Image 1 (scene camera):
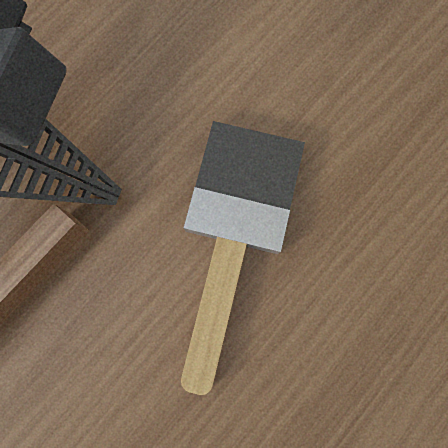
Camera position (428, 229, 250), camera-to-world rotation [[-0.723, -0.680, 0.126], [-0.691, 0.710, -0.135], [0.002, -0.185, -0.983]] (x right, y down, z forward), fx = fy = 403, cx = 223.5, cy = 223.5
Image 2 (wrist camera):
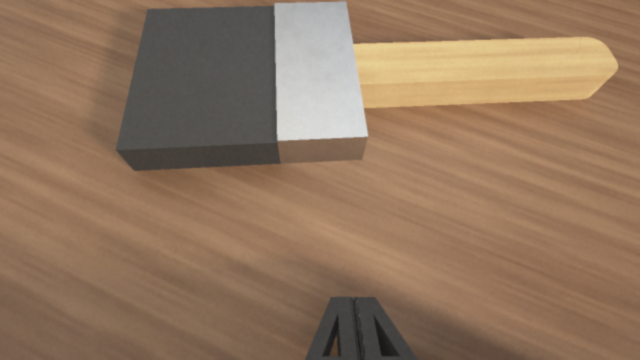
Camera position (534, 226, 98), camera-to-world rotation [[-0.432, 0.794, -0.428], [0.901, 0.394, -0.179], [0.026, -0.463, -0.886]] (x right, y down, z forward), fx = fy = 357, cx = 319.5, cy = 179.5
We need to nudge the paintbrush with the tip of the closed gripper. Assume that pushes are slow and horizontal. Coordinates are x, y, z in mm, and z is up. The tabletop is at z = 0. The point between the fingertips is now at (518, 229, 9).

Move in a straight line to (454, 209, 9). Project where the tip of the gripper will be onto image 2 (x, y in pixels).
(371, 91)

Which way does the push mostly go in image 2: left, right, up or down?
up

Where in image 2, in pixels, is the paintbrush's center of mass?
(327, 77)

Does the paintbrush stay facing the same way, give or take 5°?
No.

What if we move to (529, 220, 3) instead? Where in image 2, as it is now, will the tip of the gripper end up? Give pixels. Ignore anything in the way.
(297, 332)
